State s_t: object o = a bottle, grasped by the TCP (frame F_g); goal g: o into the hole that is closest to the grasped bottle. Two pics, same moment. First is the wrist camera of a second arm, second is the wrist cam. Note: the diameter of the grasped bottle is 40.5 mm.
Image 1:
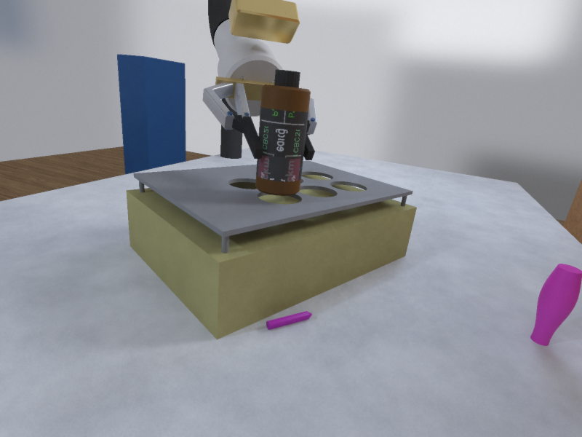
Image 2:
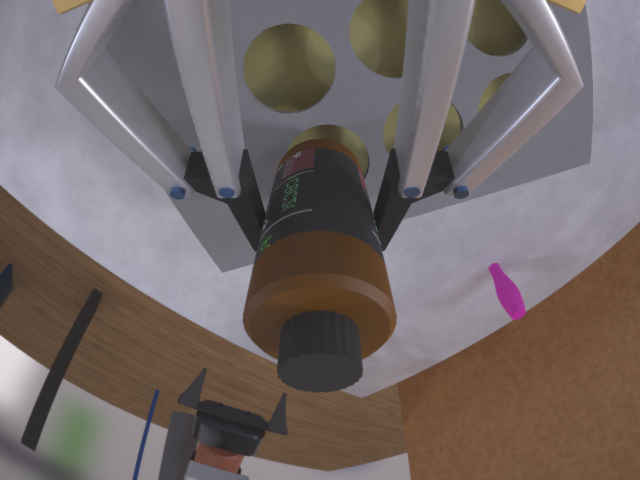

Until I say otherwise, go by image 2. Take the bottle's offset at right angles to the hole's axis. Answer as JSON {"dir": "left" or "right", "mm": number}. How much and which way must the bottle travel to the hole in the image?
{"dir": "right", "mm": 4.1}
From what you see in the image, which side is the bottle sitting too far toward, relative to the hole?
The left
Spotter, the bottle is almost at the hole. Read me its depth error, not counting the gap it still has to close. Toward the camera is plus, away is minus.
-2.9 mm
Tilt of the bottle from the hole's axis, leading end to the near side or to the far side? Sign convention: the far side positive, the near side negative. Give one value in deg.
0
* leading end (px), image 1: (277, 189)
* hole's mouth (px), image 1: (279, 197)
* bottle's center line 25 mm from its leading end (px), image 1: (279, 162)
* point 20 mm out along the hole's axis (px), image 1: (281, 176)
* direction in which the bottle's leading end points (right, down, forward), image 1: [-0.10, 0.93, 0.34]
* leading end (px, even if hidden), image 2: (319, 177)
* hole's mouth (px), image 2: (327, 164)
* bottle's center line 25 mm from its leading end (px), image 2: (319, 204)
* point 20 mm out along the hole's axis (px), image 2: (328, 183)
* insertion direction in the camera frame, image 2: [-0.01, -0.61, 0.80]
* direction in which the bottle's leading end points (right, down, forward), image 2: [-0.01, -0.61, 0.80]
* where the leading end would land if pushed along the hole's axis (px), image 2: (319, 170)
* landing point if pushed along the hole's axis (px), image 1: (276, 198)
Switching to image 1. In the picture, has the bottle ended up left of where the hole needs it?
Yes
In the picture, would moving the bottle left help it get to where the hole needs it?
No
